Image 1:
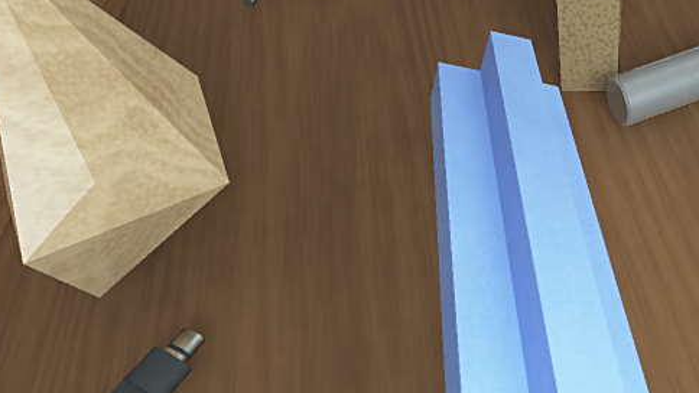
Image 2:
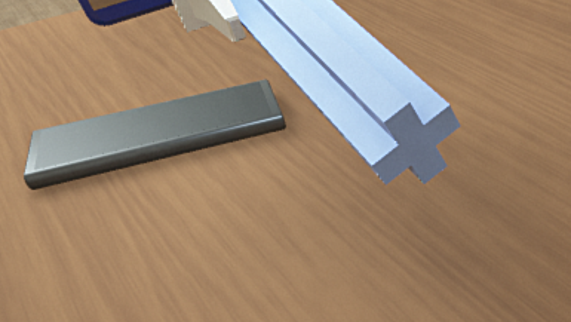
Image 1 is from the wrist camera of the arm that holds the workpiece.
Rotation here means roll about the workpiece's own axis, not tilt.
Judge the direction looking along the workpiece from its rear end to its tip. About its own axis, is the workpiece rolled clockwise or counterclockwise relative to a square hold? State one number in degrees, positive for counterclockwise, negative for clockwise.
-16
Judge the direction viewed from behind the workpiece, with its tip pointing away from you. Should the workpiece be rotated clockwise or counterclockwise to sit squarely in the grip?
counterclockwise
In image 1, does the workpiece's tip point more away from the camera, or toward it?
away
